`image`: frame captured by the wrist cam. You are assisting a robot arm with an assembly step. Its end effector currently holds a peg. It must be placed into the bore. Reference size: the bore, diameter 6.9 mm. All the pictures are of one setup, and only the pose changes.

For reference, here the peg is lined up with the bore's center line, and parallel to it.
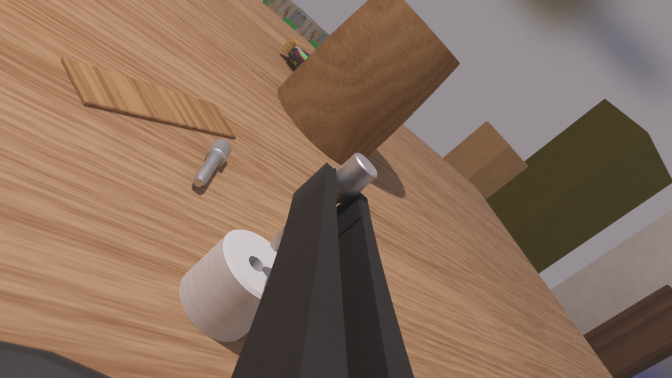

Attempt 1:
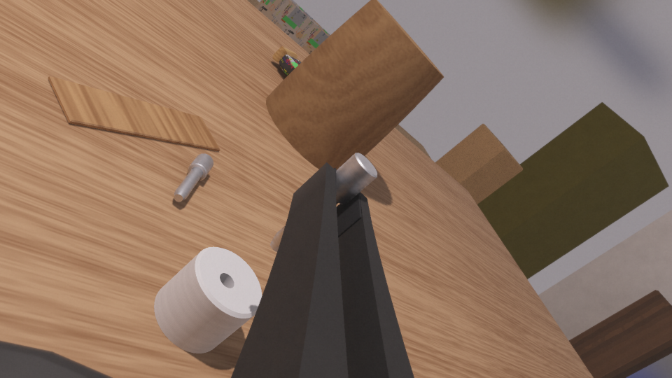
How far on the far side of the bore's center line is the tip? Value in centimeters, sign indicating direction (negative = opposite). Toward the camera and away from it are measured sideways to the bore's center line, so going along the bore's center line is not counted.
-0.47
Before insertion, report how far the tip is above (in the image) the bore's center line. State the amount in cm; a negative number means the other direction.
-0.22
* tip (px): (274, 247)
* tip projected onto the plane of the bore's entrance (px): (225, 290)

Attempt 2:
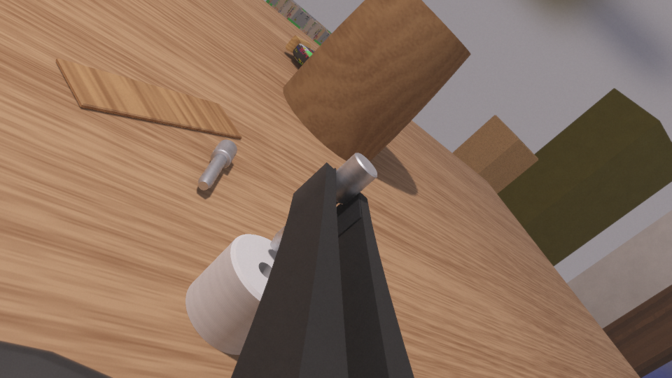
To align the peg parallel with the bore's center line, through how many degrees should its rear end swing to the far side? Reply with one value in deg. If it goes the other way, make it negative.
-1
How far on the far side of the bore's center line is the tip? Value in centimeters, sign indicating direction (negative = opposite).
0.98
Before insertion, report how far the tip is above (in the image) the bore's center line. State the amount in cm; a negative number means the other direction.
0.39
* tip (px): (274, 247)
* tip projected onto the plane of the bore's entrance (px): (269, 251)

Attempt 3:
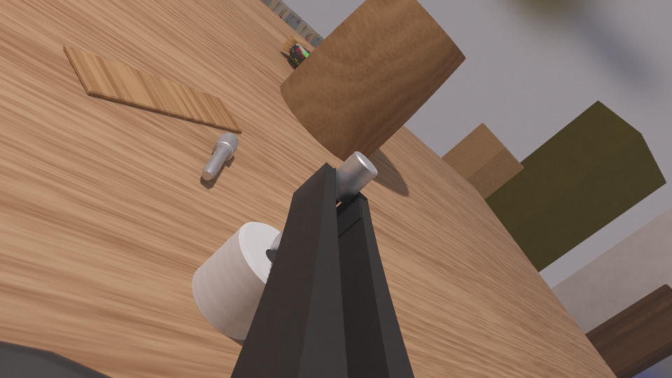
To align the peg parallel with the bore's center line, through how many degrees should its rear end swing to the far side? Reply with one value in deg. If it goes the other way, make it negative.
-3
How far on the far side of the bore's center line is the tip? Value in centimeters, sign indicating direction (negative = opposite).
0.36
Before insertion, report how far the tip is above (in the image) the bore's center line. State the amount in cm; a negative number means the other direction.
0.13
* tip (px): (275, 250)
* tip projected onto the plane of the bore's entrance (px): (274, 250)

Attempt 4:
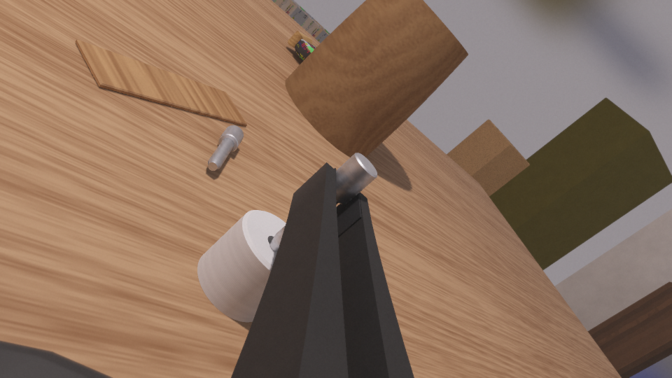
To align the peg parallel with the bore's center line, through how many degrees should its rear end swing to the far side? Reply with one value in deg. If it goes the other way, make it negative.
0
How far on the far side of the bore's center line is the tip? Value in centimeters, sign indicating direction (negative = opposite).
-0.26
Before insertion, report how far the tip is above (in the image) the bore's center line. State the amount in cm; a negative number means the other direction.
-0.09
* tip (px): (274, 247)
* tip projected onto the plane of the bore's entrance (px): (274, 247)
